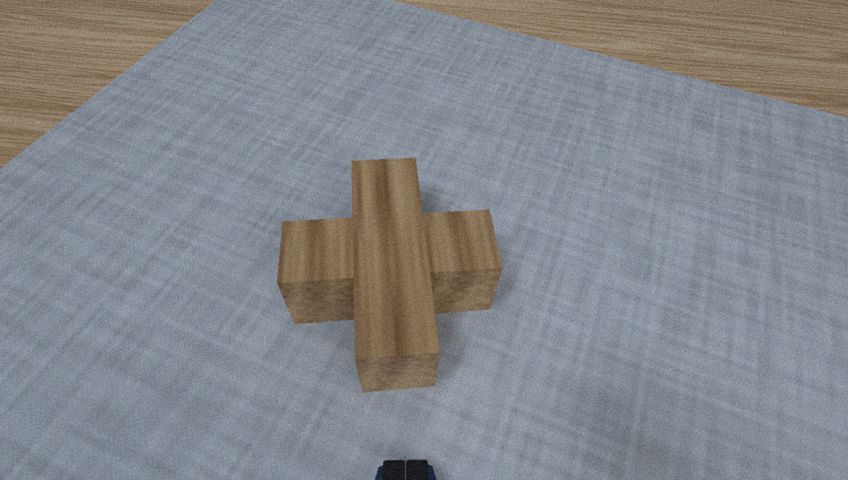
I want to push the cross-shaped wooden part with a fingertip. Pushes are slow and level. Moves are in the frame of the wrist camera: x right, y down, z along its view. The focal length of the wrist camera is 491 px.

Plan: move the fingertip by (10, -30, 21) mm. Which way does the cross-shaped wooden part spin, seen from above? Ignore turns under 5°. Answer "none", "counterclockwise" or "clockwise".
counterclockwise

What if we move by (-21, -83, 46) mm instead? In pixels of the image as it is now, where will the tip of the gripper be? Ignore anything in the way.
(355, 194)

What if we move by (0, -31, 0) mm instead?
(405, 361)
